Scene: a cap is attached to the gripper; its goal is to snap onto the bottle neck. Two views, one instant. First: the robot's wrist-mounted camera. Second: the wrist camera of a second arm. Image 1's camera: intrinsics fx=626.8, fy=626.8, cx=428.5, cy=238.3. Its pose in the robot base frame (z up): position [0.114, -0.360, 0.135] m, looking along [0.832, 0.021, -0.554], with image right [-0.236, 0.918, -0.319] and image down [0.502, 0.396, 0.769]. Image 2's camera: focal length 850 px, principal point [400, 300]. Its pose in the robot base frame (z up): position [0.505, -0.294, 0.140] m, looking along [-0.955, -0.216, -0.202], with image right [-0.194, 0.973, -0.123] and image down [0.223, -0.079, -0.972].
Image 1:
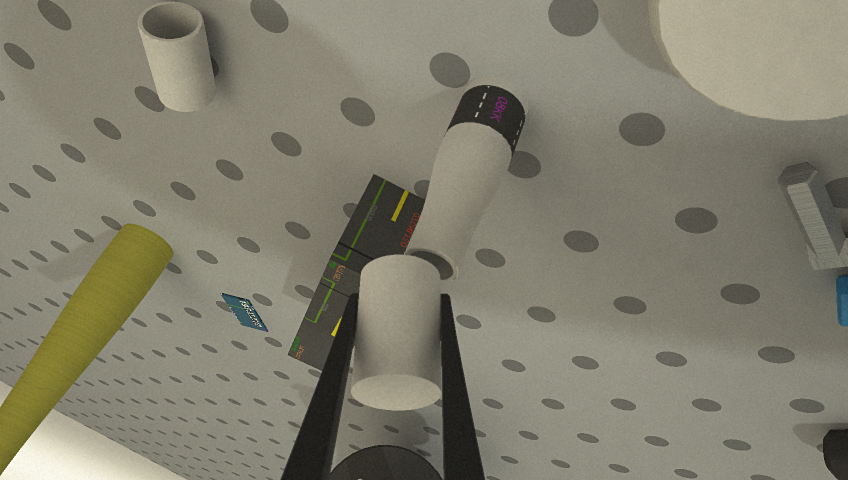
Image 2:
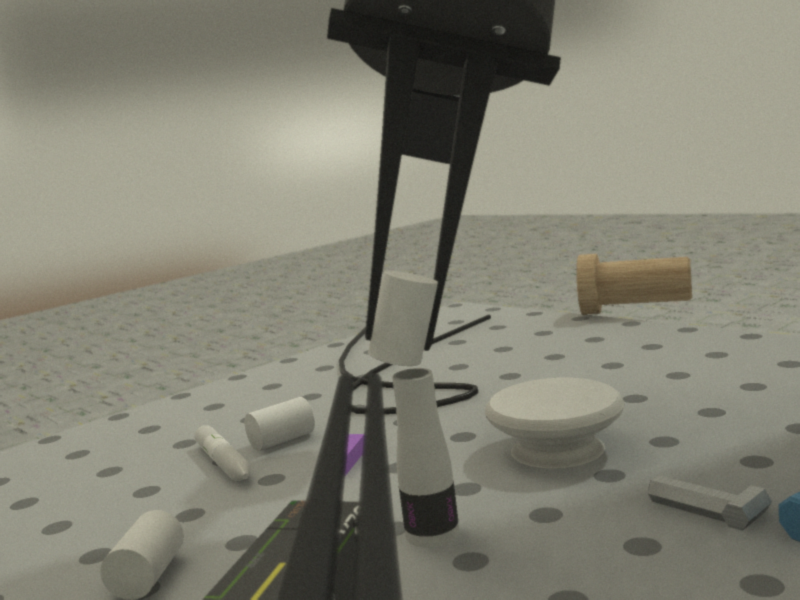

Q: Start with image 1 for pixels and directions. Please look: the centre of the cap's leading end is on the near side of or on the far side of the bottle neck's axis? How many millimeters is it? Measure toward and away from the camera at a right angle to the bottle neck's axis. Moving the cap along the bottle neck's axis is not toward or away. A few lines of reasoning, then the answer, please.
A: Image 1: leading end at [400, 276], bottle neck at [430, 265]
Image 2: leading end at [394, 358], bottle neck at [412, 373]
Let g be the gap along the axis, d the offset away from image 1's camera, and s the offset to the right in image 1
s ≈ -5.4 mm
In image 1 it looks 4.8 mm out along the axis: 0.85 g + 0.52 d + 0.01 s = 4.8
In image 2 it looks 5.9 mm out along the axis: 0.96 g - 0.28 d - 0.06 s = 5.9
Solving: g = 5.8 mm, d = -0.1 mm
Answer: near side, 0.1 mm

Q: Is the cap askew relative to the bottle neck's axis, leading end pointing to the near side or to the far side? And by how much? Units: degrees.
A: far side, 5 deg
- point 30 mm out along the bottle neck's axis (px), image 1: [384, 381]
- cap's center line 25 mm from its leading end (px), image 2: [409, 285]
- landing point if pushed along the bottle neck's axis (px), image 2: [396, 374]
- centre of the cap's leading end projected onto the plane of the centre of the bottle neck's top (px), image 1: [409, 256]

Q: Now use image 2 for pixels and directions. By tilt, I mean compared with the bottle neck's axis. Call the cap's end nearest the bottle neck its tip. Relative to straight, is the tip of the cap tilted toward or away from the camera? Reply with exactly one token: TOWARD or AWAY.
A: TOWARD

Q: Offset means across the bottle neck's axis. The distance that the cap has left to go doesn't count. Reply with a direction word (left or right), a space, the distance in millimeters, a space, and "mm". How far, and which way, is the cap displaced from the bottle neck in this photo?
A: left 5.3 mm

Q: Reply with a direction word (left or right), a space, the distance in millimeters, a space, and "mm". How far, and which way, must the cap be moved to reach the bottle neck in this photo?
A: right 5.3 mm
